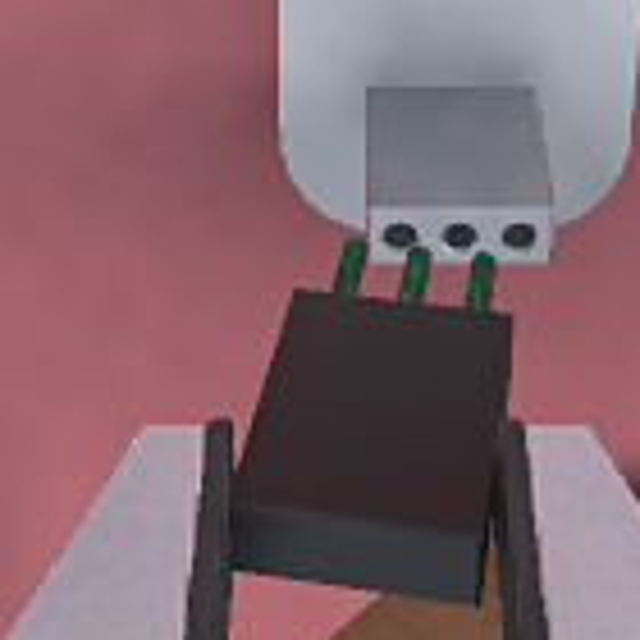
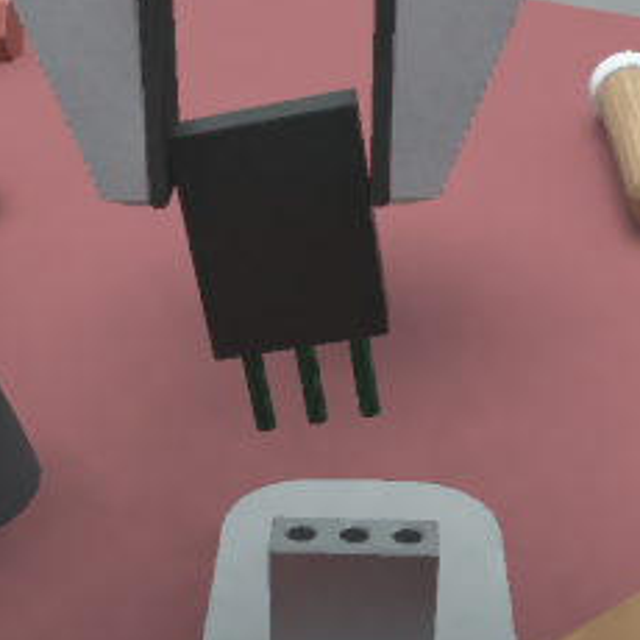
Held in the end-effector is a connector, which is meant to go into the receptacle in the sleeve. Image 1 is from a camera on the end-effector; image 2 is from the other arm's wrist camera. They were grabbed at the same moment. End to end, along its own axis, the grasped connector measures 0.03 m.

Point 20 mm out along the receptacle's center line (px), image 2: (358, 343)
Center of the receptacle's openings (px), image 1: (459, 238)
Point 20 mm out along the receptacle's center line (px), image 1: (473, 417)
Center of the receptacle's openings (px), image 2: (354, 532)
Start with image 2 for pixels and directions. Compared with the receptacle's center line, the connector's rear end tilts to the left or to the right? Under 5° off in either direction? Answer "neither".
Left
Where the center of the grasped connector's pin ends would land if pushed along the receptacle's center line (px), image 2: (317, 499)
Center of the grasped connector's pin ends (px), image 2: (318, 419)
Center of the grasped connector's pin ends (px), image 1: (420, 255)
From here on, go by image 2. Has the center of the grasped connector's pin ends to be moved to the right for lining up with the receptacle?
Yes
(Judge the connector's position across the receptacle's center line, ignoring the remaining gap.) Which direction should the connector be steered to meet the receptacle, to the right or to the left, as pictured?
It should be steered to the right.
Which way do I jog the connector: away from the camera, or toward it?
toward
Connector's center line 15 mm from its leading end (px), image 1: (390, 390)
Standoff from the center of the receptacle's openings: 9 mm
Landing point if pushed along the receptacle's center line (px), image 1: (417, 182)
